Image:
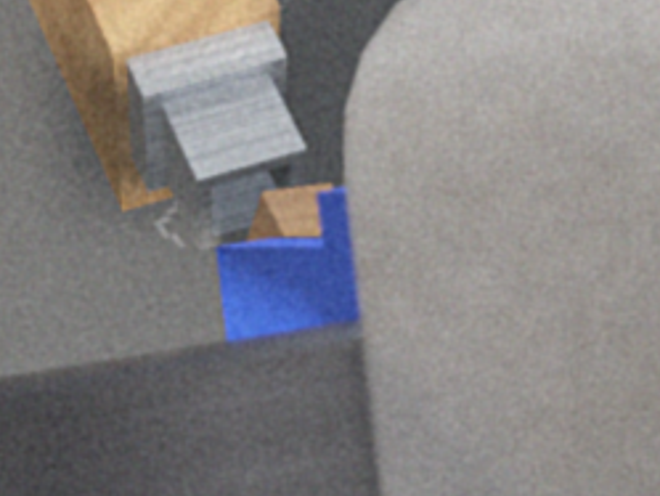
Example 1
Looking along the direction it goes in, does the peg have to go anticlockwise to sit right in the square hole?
Yes
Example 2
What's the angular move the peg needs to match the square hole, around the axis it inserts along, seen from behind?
13 degrees counterclockwise
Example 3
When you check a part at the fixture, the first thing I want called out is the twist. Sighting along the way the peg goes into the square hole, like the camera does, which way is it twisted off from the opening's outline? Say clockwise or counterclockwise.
clockwise
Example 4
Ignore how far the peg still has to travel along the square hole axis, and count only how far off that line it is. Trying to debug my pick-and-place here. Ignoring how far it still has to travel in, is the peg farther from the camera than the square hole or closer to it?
Closer
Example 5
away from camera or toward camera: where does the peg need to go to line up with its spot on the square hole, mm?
away from camera, 4.8 mm
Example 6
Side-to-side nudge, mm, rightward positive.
-2.8 mm
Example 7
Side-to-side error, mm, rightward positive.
2.8 mm
